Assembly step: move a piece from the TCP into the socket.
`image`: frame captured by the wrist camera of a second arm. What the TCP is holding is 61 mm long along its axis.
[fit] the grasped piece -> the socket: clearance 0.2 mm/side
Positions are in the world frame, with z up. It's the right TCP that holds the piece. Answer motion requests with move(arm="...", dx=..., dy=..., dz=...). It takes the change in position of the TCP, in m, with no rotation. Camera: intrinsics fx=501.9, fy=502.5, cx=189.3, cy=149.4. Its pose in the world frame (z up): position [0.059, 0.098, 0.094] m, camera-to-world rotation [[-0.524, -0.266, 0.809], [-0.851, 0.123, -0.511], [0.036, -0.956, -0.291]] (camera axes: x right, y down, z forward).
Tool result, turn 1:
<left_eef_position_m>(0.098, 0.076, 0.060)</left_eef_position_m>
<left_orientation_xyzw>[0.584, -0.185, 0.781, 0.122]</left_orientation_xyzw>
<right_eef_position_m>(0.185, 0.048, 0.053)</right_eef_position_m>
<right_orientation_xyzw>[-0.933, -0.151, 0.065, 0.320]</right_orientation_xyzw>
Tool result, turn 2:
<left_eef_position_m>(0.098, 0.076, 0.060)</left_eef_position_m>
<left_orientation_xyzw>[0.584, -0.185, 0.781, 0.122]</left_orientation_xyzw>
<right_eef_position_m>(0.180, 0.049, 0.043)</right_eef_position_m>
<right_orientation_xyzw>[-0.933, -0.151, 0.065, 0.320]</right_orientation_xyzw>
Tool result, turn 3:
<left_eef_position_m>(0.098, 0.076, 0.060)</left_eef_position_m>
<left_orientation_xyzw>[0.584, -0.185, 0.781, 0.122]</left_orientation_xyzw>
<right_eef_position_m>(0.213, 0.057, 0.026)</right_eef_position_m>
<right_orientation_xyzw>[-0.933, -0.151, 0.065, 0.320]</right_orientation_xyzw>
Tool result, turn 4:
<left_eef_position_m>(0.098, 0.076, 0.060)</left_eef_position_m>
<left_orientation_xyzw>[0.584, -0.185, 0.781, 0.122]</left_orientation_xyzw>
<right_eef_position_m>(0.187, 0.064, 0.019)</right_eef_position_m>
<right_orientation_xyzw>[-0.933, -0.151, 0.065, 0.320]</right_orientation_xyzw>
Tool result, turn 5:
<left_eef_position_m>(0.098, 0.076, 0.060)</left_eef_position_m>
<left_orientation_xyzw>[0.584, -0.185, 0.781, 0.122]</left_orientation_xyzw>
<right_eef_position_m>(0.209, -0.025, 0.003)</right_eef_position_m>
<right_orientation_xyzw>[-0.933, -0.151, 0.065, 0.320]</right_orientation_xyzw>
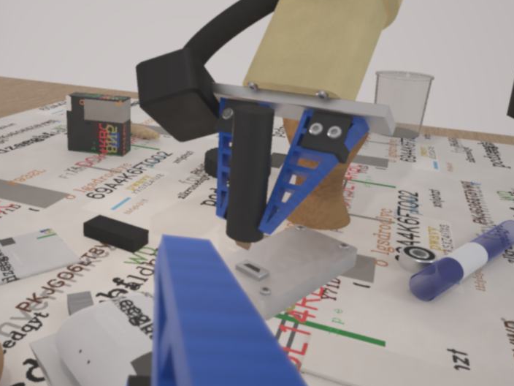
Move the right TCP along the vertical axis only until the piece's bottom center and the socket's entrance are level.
move(arm="right", dx=0.000, dy=0.000, dz=-0.012)
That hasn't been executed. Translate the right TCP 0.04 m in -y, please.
move(arm="right", dx=0.000, dy=-0.040, dz=0.000)
